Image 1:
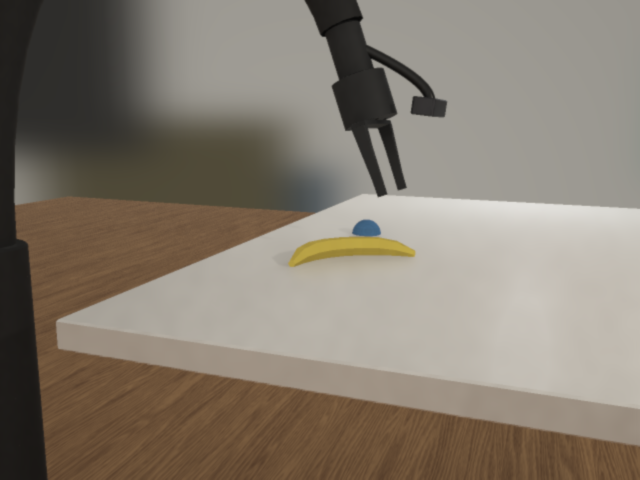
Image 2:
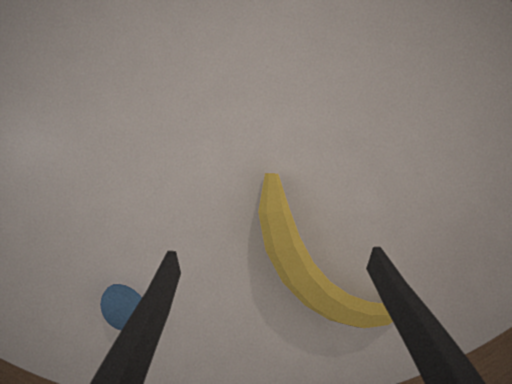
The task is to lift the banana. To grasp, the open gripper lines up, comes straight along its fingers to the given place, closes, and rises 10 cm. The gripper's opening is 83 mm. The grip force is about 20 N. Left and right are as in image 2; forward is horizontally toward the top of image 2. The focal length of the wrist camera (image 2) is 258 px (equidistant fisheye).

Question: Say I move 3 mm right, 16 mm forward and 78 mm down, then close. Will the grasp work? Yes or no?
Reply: Yes
